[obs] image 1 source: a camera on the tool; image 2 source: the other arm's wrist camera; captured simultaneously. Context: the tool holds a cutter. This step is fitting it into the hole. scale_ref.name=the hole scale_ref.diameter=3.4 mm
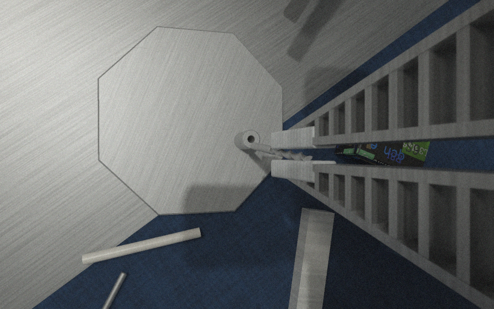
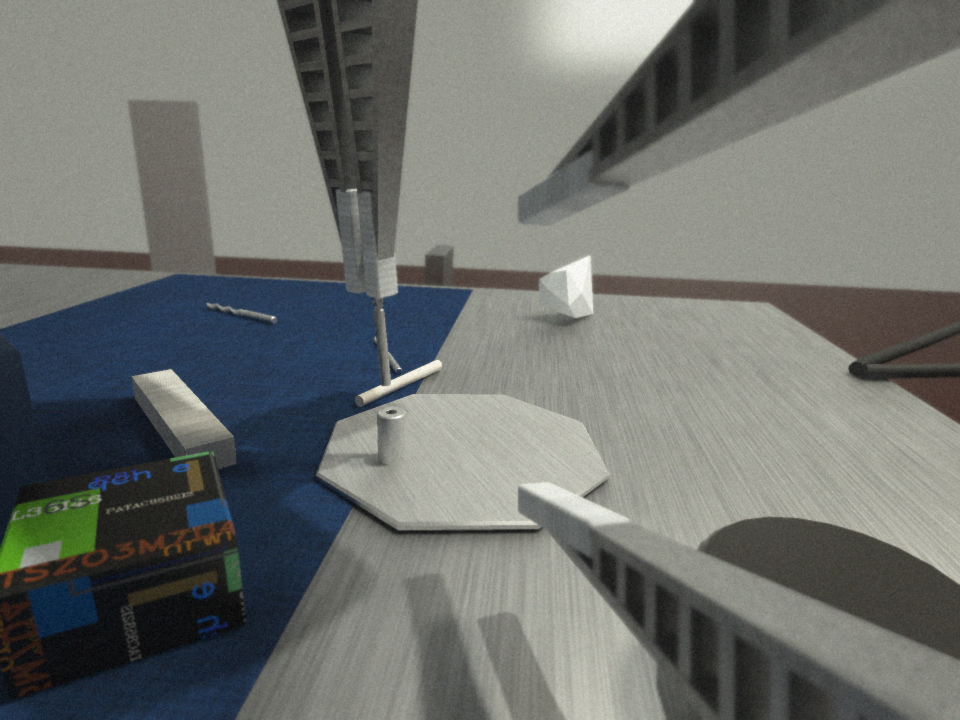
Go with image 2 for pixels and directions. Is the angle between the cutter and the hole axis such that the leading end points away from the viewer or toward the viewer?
Toward
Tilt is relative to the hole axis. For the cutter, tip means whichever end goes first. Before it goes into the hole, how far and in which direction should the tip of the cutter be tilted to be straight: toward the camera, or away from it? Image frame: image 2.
4° away from the camera
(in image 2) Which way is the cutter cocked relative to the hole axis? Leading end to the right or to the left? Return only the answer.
Right
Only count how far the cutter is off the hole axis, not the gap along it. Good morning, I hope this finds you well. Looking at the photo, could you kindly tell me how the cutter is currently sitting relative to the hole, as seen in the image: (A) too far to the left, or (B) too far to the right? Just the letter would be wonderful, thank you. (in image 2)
A
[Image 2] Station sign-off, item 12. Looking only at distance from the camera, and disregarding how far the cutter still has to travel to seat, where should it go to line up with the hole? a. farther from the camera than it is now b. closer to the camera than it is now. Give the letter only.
b
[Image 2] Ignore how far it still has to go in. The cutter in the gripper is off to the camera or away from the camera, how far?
Away from the camera, 3.2 mm.
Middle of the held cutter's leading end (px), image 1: (253, 145)
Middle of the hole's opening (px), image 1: (251, 139)
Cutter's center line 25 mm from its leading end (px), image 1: (273, 150)
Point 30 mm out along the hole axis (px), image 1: (272, 135)
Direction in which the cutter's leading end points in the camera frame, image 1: [-0.28, -0.09, 0.96]
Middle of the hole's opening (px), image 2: (391, 411)
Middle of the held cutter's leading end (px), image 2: (386, 385)
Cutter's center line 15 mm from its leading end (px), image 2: (381, 338)
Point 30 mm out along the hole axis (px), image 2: (389, 318)
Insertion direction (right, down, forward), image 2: [-0.03, 0.95, 0.32]
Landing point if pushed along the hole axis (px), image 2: (386, 407)
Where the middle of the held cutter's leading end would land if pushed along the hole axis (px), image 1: (249, 146)
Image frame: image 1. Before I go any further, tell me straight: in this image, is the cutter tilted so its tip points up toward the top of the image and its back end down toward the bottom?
Yes
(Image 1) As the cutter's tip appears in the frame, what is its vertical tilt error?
Tip tilted up
